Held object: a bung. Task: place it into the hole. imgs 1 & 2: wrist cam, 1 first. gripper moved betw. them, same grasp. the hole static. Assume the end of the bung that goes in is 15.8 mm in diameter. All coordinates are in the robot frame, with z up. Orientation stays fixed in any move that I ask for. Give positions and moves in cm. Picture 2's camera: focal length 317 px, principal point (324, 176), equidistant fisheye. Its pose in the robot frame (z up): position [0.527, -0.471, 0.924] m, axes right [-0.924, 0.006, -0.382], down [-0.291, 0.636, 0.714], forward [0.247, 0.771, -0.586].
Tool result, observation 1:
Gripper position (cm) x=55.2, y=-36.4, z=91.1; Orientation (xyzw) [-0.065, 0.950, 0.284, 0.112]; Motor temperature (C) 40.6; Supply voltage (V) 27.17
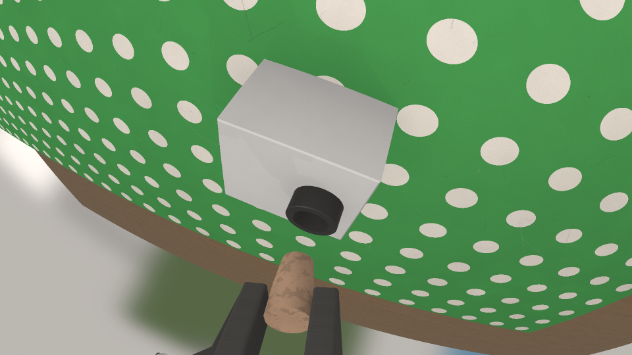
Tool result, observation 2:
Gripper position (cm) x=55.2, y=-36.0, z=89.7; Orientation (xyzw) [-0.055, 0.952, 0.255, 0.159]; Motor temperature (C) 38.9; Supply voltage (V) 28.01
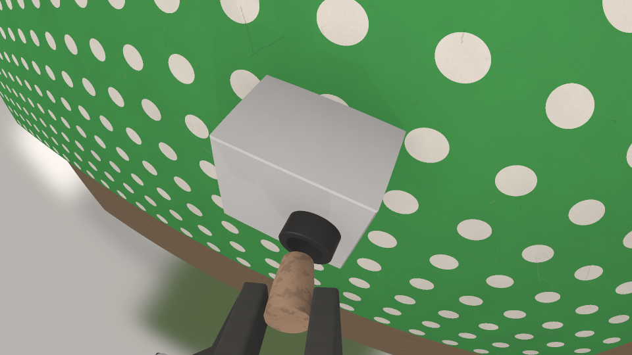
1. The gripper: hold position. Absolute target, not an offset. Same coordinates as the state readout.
x=55.2, y=-36.0, z=89.7
